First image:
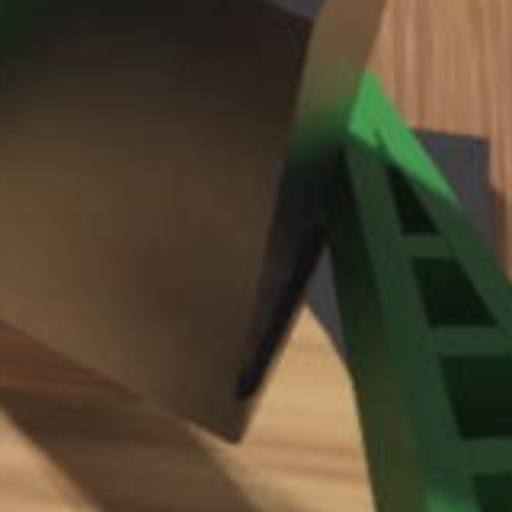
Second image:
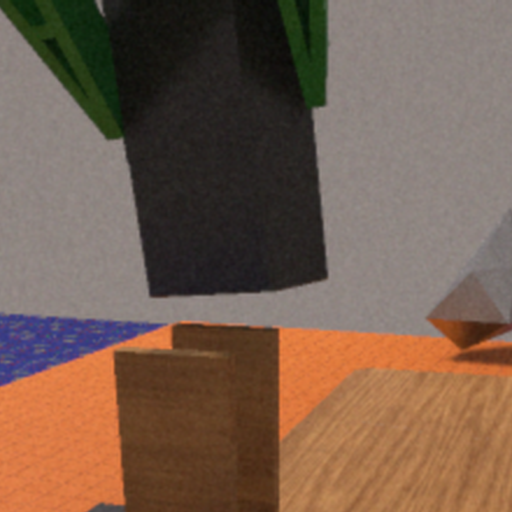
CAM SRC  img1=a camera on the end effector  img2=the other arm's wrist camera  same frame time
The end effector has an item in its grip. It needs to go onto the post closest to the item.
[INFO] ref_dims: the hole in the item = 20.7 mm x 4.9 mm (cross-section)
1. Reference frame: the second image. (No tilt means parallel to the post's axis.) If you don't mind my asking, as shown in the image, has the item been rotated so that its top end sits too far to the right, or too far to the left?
Its top end sits 6.2° too far to the left.
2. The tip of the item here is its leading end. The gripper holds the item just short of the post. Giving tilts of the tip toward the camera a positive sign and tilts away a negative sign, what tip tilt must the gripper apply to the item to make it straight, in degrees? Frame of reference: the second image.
-3.5°
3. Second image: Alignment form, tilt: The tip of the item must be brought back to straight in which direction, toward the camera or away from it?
The tip must be brought back 3.5° away from the camera.
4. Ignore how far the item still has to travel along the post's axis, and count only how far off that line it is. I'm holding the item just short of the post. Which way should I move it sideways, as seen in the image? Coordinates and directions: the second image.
Left.
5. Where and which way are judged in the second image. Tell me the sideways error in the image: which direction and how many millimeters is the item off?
Right, 2.3 mm
